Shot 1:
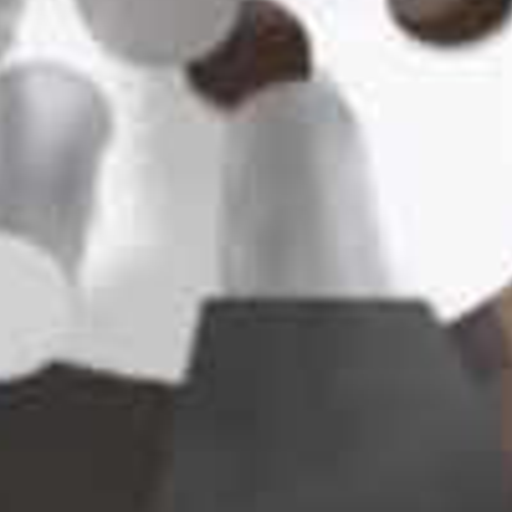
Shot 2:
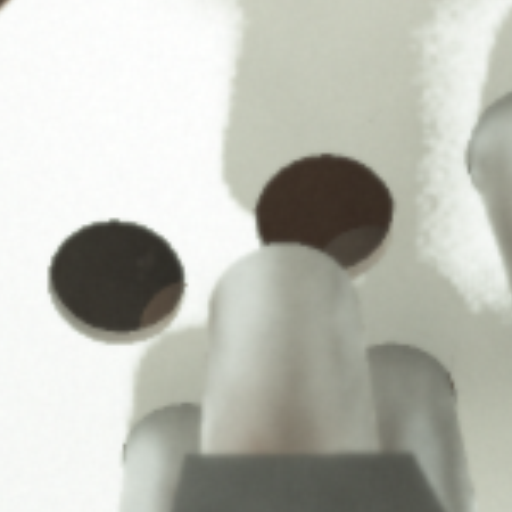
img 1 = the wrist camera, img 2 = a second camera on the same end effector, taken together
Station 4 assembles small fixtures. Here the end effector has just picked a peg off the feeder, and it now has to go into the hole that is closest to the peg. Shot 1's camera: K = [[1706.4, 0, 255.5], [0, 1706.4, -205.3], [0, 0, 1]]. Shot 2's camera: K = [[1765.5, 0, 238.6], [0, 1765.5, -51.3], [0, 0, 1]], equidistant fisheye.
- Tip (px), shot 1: [296, 151]
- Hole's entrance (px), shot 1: [246, 58]
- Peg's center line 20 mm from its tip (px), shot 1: [302, 252]
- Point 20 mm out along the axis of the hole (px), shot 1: [245, 135]
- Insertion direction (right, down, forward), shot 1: [0.00, -0.24, 0.97]
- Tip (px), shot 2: [283, 313]
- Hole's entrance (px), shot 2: [325, 220]
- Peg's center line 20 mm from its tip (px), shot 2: [288, 411]
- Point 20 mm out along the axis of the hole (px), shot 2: [333, 297]
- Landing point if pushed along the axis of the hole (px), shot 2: [279, 220]
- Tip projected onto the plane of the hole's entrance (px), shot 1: [290, 59]
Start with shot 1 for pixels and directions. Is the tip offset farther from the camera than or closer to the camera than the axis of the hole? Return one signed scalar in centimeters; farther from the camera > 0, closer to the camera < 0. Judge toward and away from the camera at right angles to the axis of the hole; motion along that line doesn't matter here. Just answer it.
0.0
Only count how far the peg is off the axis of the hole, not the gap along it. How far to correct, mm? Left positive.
5 mm
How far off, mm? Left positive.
-5 mm
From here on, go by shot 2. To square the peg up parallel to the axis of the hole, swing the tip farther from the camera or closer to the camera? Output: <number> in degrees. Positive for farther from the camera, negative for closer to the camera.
0.0
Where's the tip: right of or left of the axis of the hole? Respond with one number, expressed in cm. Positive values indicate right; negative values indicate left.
-0.5
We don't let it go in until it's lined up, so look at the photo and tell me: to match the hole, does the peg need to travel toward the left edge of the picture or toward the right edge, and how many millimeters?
Toward the right edge, 5 mm
